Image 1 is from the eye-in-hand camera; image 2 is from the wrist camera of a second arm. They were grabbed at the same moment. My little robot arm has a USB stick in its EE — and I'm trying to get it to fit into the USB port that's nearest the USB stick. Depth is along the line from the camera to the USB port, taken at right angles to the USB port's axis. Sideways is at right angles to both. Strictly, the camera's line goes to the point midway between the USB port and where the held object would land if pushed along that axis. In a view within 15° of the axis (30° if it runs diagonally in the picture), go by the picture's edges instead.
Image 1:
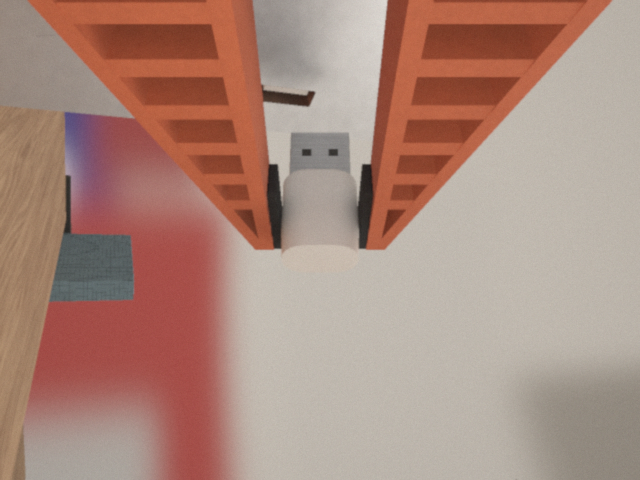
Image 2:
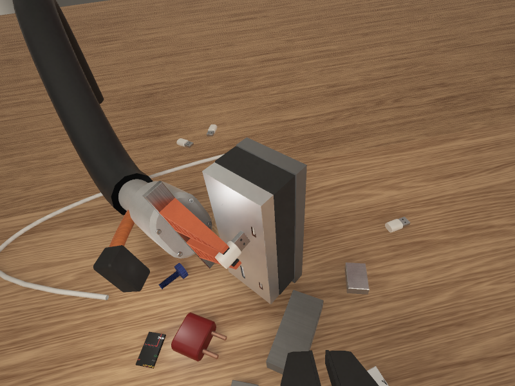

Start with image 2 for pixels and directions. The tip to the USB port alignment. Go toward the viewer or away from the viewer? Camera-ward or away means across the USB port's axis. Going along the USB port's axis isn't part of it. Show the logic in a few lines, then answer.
Image 2: tip at (245, 235), USB port at (253, 232)
Image 1: tip at (320, 139), USB port at (285, 96)
Let g be the gap along the axis, d the offset away from image 2's camera, and s the offset downward in image 2
s ≈ -2.3 mm
In image 2 it looks 6.7 mm out along the axis: 0.91 g + 0.41 d = 6.7
In image 1 it looks 9.8 mm out along the axis: 0.73 g - 0.55 d + 0.4 s = 9.8
Solving: g = 10.1 mm, d = -6.1 mm
Final answer: away
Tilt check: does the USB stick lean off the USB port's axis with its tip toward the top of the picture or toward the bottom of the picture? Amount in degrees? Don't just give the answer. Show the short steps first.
Tip at (245, 235)
20 mm back along its center line: (228, 254)
If it were straight, that would be at (228, 252)
The difference has a component of 2.0 px toward the bottom of the picture
At about 1.28 px/mm, that's 2.0 / 1.28 = 1.6 mm
Its rear end leans asin(1.6 / 20) = 5° that way, so its tip points toward the top of the picture
Final answer: up, 5°
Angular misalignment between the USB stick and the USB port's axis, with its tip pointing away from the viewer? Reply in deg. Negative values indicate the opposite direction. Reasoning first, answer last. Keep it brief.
If it were straight, the USB stick would be seen about 67° from end-on
It's seen about 77° from end-on
Its rear end leans 77 - 67 = 10° away from the viewer, so its tip points toward the viewer
Final answer: -10
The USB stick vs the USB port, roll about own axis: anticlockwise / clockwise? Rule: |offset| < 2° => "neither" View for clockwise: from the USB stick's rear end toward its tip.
anticlockwise
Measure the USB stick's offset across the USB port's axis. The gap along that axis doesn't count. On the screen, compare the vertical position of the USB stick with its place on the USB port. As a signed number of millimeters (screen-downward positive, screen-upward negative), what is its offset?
-2.3 mm
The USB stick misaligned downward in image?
No
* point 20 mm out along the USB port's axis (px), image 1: (299, 172)
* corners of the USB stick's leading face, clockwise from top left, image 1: (290, 131), (349, 131), (348, 146), (291, 146)
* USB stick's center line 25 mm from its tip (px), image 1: (320, 240)
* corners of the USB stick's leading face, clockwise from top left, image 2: (240, 230), (244, 232), (250, 241), (247, 239)
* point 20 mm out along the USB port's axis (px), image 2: (237, 247)
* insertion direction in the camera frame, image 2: [0.66, -0.57, 0.49]
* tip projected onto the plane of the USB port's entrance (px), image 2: (253, 228)
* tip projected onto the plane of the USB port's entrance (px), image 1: (312, 102)
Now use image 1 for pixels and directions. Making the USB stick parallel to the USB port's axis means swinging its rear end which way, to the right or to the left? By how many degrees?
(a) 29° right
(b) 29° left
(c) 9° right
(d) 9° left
c
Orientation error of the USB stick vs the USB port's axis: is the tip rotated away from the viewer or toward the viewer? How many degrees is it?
away, 5°
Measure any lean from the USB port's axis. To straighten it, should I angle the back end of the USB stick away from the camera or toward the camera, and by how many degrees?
Away from the camera, 5 degrees
